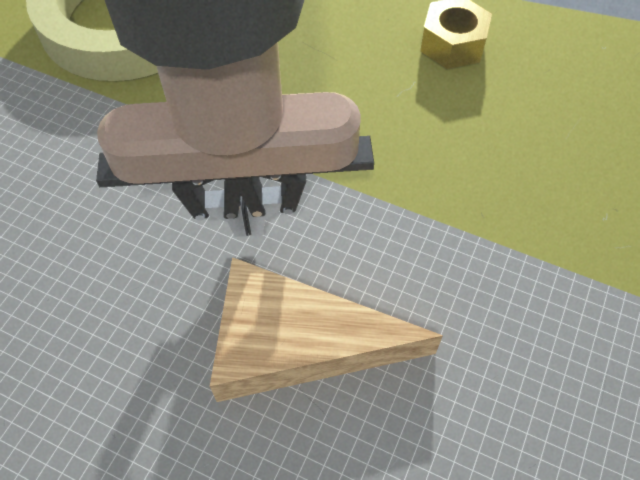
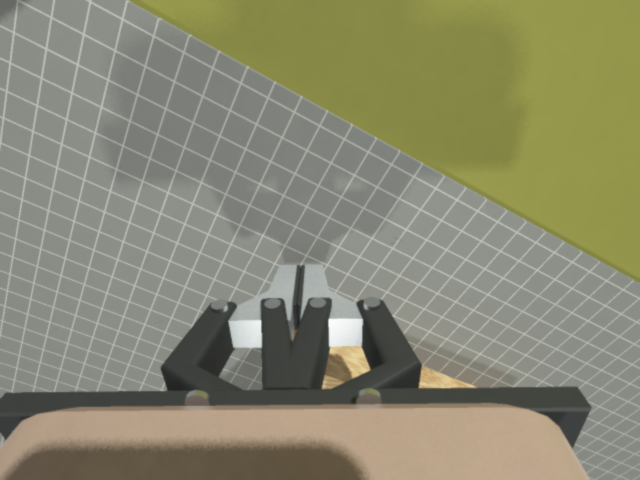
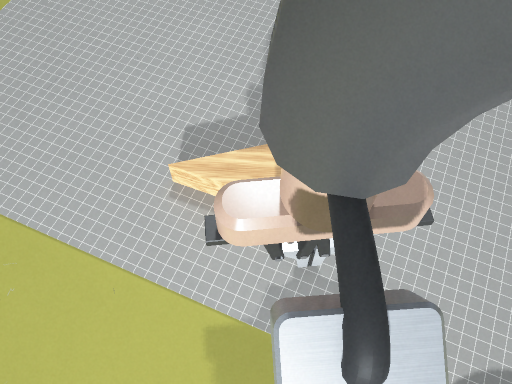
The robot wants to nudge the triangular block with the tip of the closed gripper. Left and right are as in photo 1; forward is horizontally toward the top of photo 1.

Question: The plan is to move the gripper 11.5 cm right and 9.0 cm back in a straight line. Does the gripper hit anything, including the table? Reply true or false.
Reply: true
